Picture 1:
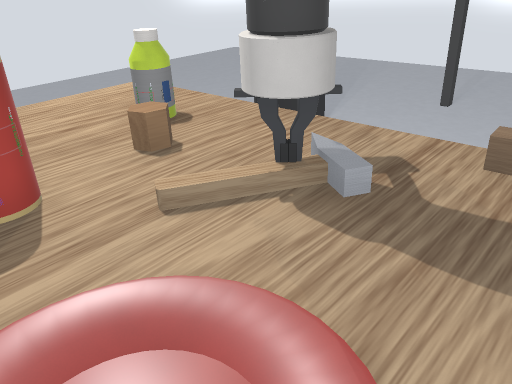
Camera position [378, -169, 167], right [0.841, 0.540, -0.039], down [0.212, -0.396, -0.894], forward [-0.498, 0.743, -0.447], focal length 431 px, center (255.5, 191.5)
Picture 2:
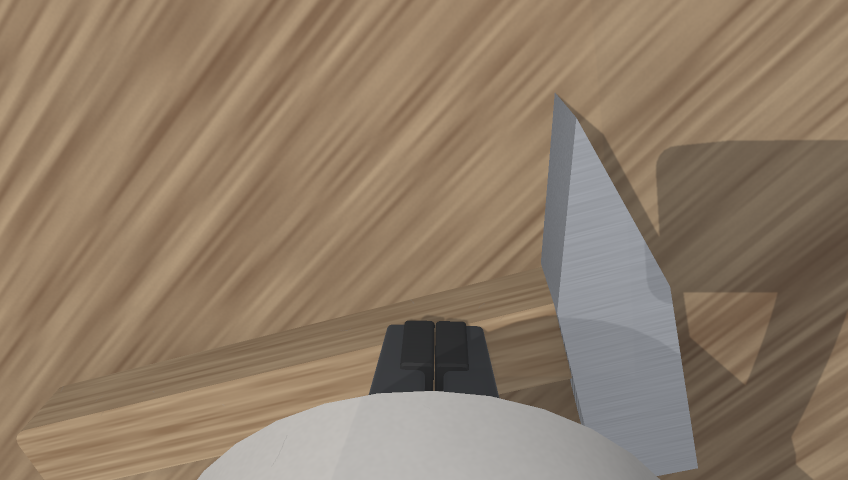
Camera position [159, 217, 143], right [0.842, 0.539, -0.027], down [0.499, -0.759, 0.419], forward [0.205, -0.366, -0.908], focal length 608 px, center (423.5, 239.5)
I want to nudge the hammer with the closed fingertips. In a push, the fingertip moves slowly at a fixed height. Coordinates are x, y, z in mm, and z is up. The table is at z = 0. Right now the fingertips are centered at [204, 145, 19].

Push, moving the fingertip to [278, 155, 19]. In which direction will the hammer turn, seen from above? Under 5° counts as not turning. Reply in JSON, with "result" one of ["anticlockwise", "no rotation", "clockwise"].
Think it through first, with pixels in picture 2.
The push goes from [434, 343] to [692, 448].
In picture 2, it goes mostly right.
The center of mass is at [578, 332]. Projected to the push's height, it's at [584, 348].
The push's line passes below the center of mass.
Pushing right, below the center of mass, turns it counterclockwise.
Answer: {"result": "anticlockwise"}

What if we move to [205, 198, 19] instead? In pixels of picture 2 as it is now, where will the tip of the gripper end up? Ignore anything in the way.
[577, 172]

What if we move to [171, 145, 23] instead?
[314, 286]

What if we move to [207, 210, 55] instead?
[684, 185]
